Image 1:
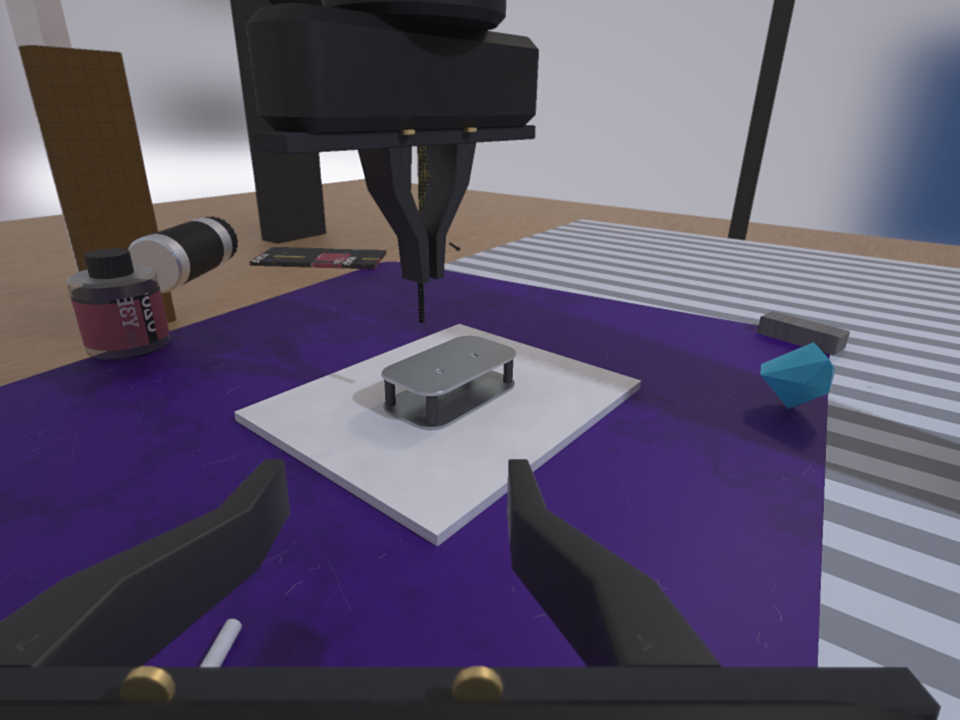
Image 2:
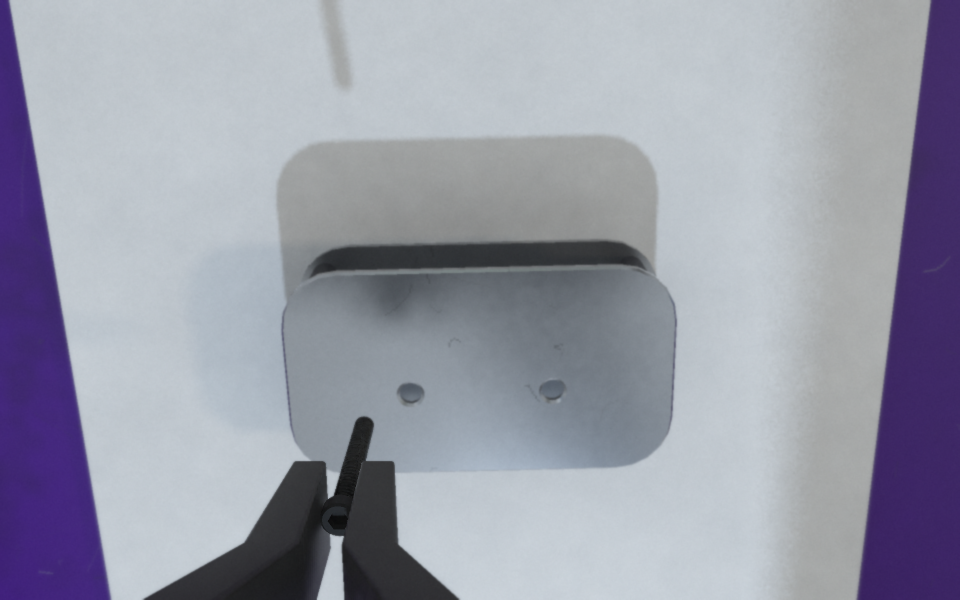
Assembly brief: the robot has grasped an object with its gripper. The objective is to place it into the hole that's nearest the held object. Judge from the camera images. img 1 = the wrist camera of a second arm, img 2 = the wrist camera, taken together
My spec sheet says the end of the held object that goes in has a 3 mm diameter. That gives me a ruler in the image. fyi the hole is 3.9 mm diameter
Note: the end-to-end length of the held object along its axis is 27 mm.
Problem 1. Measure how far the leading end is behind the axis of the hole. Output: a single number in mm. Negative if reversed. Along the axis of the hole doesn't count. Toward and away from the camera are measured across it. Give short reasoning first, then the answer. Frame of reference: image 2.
Image 2: leading end at (364, 424), hole at (410, 394)
Image 1: leading end at (421, 322), hole at (439, 370)
Let g be the gap along the axis, d the offset away from image 2's camera, and s the offset to the right in image 2
s ≈ -6.3 mm
In image 2 it looks 5.4 mm out along the axis: 0.41 g + 0.91 d + 0.04 s = 5.4
In image 1 it looks 22.1 mm out along the axis: 0.91 g - 0.35 d + 0.24 s = 22.1
Solving: g = 24.2 mm, d = -4.7 mm
Answer: -4.7
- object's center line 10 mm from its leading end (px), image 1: (421, 300)
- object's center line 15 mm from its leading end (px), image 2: (351, 473)
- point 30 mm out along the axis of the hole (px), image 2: (397, 478)
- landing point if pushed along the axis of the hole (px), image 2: (379, 363)
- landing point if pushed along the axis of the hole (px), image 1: (422, 370)
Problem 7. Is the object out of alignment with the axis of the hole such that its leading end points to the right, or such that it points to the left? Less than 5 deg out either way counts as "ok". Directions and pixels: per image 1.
ok
